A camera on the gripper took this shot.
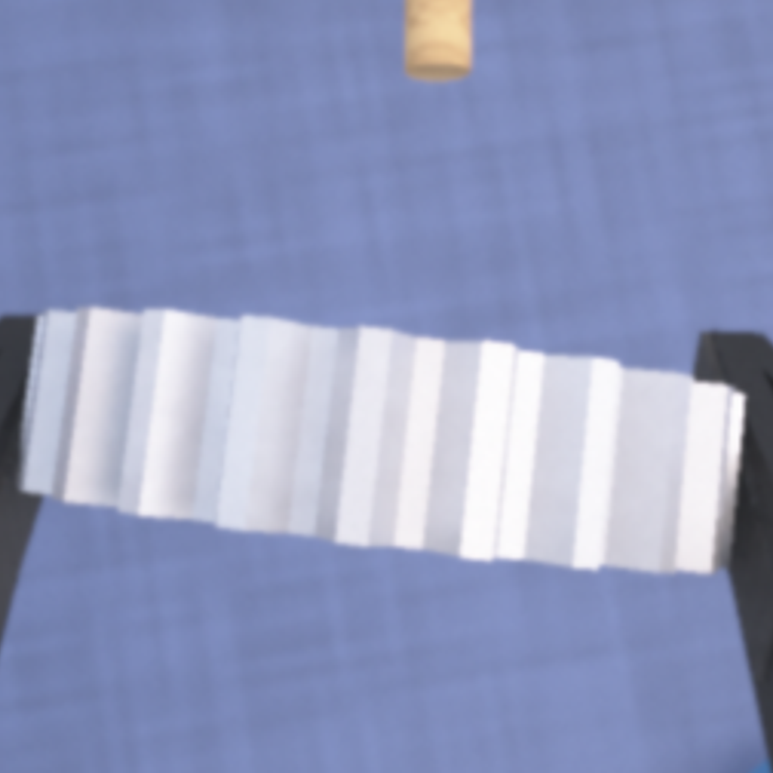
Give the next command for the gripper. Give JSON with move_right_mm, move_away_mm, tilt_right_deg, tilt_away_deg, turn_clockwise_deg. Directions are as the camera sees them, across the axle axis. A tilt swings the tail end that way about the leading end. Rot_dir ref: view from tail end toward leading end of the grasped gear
{"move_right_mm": 3.8, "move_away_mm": 0.0, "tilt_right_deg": 6, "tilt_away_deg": 0, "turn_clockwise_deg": 0}
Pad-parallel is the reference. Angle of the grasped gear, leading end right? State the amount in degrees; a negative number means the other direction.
5
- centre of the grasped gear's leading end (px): [388, 361]
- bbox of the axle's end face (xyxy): [405, 62, 470, 81]
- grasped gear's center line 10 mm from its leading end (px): [373, 494]
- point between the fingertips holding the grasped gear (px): [380, 365]
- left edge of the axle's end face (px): [404, 72]
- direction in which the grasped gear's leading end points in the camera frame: [0.11, -0.99, 0.11]
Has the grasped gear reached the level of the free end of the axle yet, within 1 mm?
no
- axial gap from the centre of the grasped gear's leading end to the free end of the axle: 22 mm
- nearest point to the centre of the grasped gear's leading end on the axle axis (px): [438, 361]
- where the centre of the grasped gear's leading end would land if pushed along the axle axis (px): [388, 72]
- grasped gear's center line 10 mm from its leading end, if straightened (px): [388, 495]
